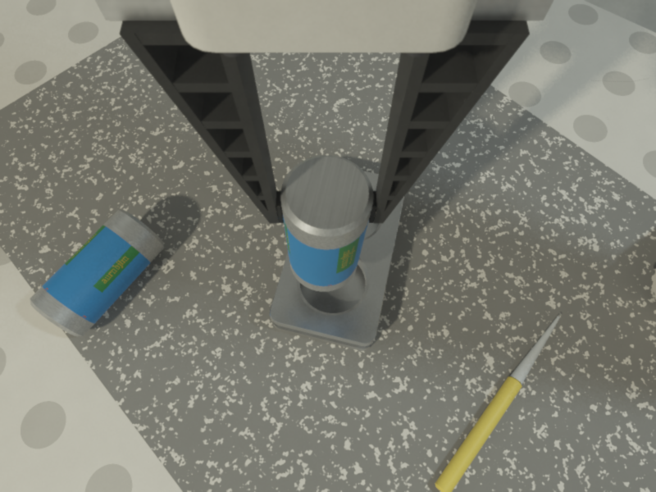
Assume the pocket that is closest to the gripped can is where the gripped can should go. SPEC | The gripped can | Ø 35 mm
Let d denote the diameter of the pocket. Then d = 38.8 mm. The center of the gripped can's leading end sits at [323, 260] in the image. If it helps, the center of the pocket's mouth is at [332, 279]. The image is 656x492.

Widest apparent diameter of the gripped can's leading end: 60 px
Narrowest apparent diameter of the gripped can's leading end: 55 px
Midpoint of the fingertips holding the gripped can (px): [326, 215]
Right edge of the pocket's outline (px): [366, 279]
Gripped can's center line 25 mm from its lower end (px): [324, 241]
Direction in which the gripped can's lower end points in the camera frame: [-0.03, 0.40, 0.92]
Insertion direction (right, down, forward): [0.00, 0.40, 0.92]
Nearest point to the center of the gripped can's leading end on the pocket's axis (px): [333, 260]
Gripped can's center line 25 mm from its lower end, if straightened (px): [323, 240]
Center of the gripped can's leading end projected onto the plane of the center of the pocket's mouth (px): [324, 279]
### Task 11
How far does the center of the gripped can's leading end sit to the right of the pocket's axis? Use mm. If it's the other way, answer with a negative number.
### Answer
-5.1
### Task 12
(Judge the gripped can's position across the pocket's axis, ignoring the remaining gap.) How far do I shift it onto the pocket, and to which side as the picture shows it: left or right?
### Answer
5.1 mm to the right
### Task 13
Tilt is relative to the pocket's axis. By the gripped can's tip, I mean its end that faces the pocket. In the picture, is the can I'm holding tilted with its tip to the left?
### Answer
Yes
